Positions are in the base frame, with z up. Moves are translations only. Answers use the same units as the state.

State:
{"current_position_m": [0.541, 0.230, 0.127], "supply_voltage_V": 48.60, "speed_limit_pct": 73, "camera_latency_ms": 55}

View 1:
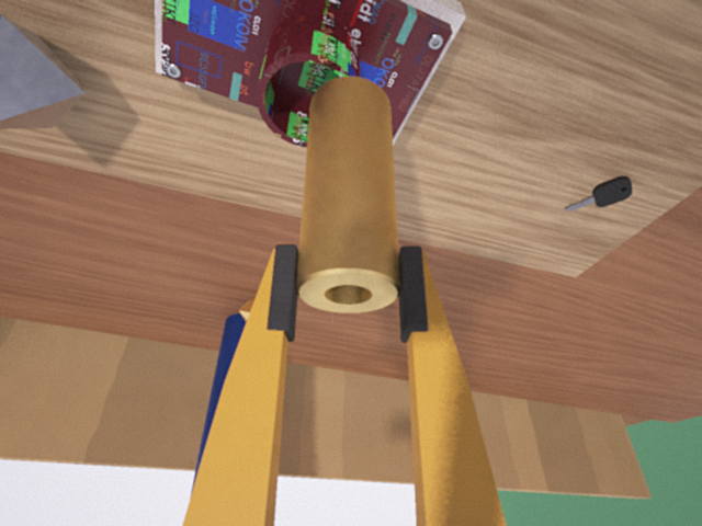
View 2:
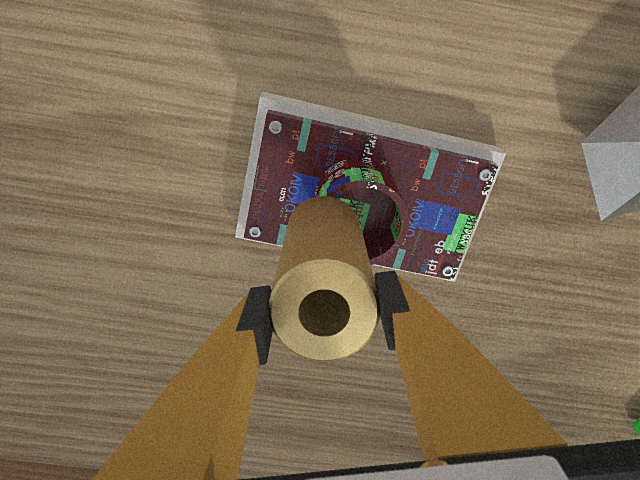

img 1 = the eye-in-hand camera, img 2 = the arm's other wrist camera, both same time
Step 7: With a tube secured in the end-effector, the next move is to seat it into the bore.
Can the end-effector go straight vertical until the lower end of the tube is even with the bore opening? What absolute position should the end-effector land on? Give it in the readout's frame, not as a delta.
[0.541, 0.230, 0.124]
